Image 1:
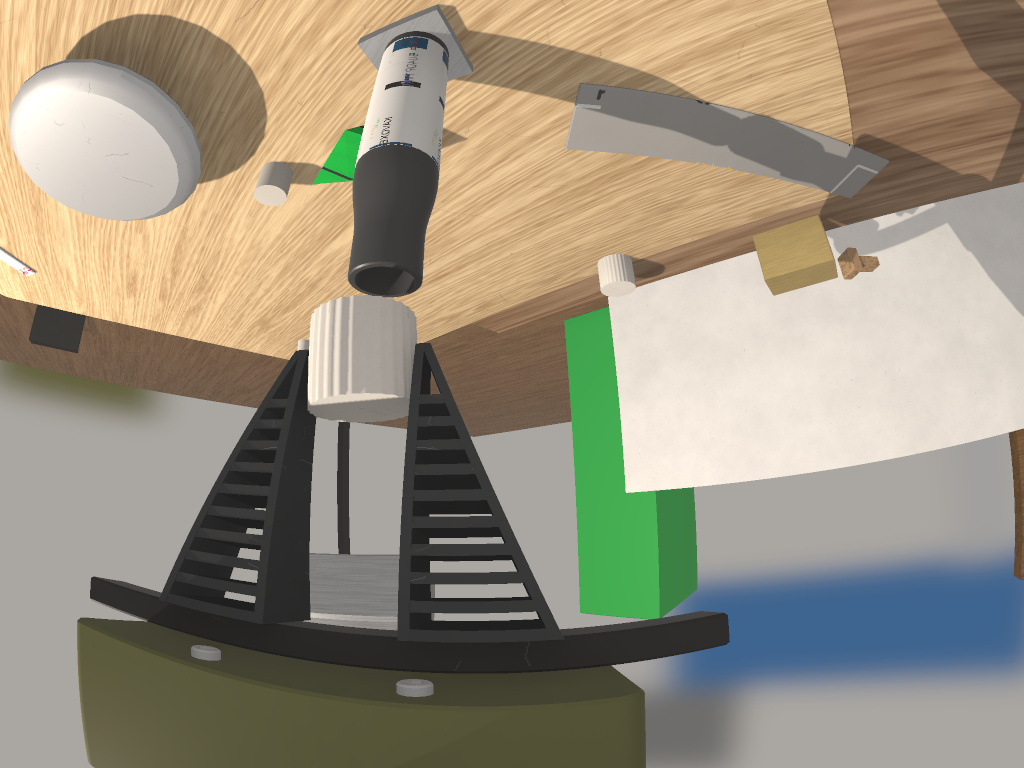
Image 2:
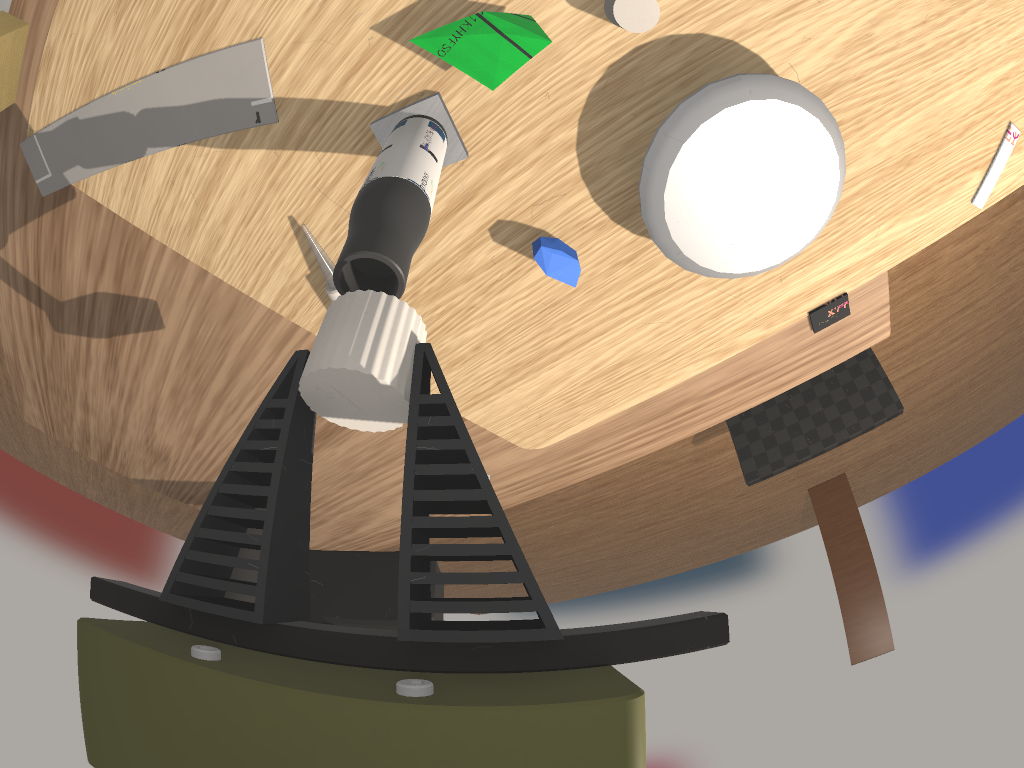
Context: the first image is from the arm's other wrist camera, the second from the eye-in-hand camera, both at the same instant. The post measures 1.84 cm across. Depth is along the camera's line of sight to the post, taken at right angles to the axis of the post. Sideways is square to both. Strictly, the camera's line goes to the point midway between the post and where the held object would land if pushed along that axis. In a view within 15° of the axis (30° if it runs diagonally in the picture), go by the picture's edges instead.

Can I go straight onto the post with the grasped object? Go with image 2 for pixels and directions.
No. Swing the grasped object's tail end 3° right and 4° toward the camera, pivoting on its leading end. Move the grasped object 5 mm left and 2 mm toward the camera. Then guide it straight on.
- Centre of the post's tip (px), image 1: [384, 281]
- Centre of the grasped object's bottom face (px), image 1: [363, 320]
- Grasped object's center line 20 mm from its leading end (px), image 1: [363, 407]
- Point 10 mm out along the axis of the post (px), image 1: [382, 319]
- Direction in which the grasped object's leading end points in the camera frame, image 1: [-0.11, -0.95, 0.29]
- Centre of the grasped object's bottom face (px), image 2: [375, 327]
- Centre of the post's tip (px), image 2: [368, 282]
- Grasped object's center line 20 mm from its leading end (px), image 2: [354, 401]
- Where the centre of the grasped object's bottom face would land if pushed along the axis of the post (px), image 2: [384, 294]
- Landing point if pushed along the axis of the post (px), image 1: [367, 274]
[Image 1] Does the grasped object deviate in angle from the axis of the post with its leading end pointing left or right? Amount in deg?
Left, 3°
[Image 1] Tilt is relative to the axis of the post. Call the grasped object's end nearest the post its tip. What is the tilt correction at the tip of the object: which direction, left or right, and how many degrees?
Right, 3°
